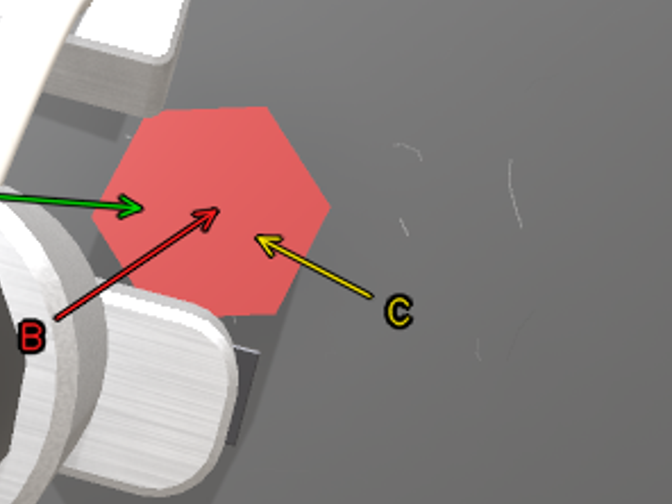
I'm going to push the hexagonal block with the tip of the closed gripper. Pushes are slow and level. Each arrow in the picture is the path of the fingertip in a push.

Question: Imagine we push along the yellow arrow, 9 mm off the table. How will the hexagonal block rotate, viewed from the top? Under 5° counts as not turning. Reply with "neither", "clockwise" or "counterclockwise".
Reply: neither
